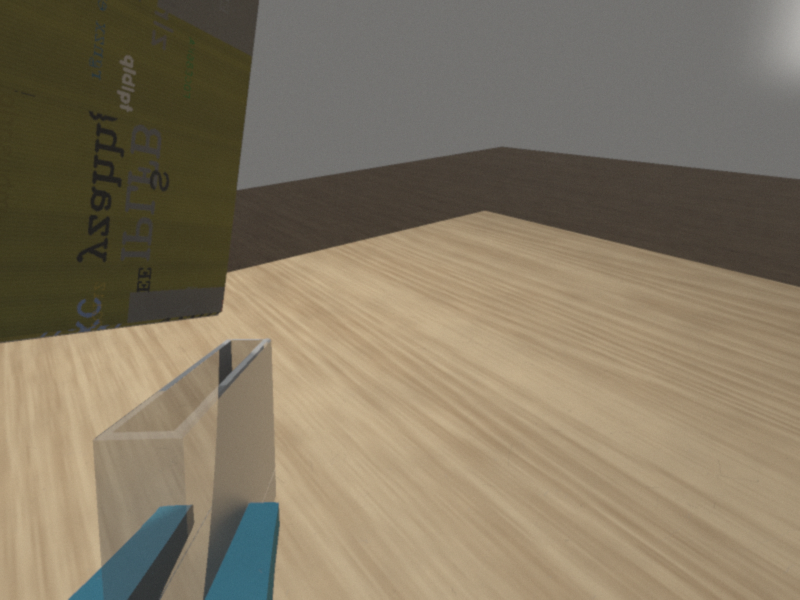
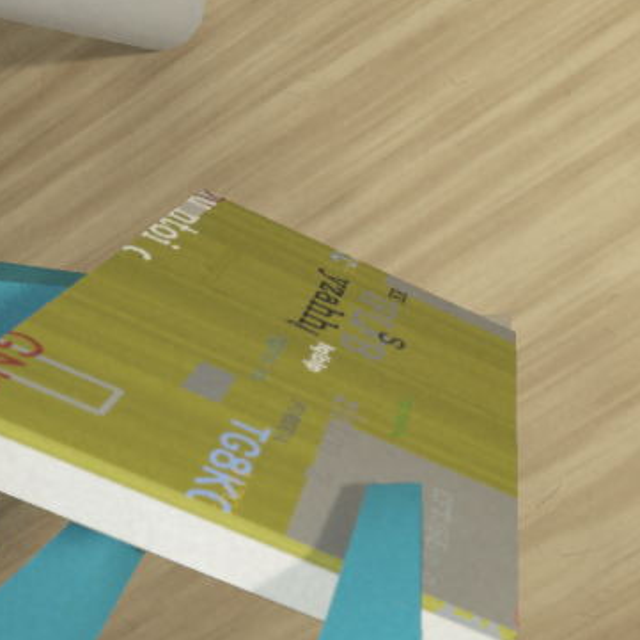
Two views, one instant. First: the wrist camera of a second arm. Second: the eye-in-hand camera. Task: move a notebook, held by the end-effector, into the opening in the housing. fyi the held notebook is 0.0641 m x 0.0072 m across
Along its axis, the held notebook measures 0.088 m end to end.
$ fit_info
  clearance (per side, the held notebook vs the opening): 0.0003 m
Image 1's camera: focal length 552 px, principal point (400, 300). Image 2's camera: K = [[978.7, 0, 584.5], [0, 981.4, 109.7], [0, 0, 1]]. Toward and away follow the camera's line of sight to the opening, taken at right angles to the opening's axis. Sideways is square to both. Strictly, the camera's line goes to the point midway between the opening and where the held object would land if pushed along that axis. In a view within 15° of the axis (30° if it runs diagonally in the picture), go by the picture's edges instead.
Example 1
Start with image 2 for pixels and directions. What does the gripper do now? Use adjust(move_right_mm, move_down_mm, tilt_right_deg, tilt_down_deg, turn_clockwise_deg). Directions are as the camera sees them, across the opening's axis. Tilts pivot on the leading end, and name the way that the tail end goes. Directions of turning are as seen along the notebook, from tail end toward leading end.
adjust(-3.4, 23.5, 2, -9, -28)
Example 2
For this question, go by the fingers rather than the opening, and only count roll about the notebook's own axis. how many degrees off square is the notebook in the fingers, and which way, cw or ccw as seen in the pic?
27.5° cw
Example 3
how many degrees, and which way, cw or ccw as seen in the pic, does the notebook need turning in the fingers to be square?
27.5° ccw
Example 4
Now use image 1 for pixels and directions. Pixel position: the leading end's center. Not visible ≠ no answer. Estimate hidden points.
(90, 327)
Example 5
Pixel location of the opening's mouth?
(211, 371)
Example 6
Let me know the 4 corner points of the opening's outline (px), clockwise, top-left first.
(111, 432), (231, 340), (263, 339), (173, 431)
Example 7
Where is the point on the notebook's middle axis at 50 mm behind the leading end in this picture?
(113, 55)
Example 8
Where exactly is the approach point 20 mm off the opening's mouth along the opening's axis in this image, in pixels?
(206, 265)
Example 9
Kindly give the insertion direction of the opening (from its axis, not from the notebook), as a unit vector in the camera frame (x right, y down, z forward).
[0.00, 0.99, 0.11]
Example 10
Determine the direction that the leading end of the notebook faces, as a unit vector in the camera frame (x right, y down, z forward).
[-0.16, 0.98, 0.14]
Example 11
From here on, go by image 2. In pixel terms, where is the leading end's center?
(356, 276)
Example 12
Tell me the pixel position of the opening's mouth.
(343, 390)
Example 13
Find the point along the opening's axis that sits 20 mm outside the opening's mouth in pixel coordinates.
(327, 421)
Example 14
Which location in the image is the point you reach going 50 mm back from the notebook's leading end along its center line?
(299, 391)
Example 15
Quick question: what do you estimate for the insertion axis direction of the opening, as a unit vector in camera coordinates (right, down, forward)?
[-0.11, 0.01, 0.99]
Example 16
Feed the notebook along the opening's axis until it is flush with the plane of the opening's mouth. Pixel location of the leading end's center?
(361, 270)
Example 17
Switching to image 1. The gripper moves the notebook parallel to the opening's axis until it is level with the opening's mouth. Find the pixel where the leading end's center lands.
(92, 369)
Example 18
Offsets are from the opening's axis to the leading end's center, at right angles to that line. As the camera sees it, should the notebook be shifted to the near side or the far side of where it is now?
the near side
